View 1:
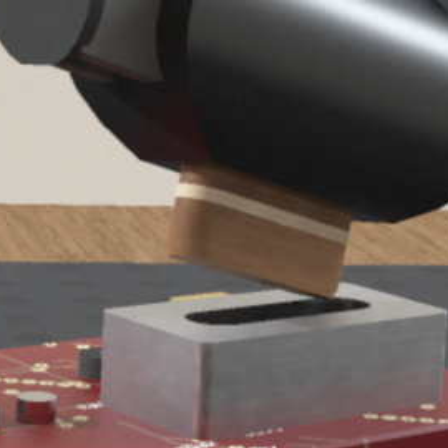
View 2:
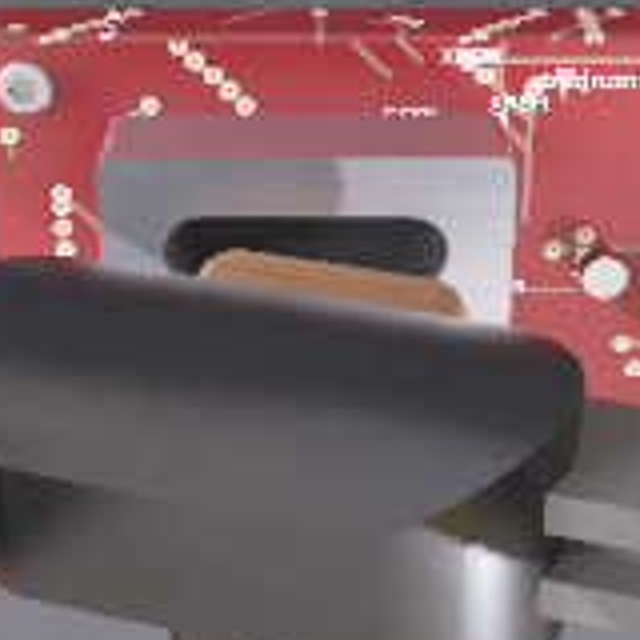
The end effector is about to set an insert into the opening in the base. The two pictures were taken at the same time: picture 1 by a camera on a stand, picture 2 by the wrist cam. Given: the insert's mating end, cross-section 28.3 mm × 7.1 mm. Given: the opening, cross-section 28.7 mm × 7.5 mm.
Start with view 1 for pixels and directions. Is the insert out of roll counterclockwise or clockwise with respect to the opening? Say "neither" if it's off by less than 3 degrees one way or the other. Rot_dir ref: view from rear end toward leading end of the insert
neither
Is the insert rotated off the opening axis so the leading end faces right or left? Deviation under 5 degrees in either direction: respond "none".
left
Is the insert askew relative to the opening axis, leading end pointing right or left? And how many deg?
left, 8 degrees
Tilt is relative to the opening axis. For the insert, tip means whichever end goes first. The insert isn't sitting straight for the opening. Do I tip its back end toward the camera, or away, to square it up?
Toward
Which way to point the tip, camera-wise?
Away from the camera.
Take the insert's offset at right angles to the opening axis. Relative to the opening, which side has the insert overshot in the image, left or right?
Left
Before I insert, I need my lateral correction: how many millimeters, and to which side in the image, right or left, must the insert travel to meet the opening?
3.9 mm, right
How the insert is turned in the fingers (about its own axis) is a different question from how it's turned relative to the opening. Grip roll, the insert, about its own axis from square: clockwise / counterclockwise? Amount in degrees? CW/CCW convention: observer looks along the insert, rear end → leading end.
counterclockwise, 1 degree
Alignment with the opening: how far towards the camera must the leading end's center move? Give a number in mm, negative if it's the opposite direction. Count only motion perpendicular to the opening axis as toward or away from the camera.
-0.3
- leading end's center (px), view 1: x=252, y=278
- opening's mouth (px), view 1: x=279, y=310
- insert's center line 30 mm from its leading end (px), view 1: x=297, y=54
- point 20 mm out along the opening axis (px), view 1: x=288, y=159
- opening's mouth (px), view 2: x=306, y=253
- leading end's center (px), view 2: x=336, y=292
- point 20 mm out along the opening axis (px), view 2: x=304, y=347
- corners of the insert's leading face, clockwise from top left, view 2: x=212, y=245, x=464, y=283, x=462, y=339, x=216, y=299
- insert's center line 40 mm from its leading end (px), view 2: x=196, y=554
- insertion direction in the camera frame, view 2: [0.00, -0.42, 0.91]
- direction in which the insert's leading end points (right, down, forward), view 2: [0.29, -0.51, 0.81]
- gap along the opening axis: 4.2 mm
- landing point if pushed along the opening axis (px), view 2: x=336, y=273
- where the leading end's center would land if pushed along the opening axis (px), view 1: x=250, y=309
